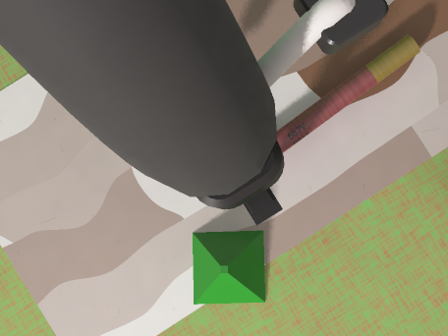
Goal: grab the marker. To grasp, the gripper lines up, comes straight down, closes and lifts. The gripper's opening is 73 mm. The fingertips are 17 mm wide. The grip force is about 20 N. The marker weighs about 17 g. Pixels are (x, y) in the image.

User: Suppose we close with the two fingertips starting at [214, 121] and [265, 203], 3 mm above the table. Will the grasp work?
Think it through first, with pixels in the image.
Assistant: Way in: clear.
Between the pads: nothing. They close 9 mm to the side of it.
Answer: No.
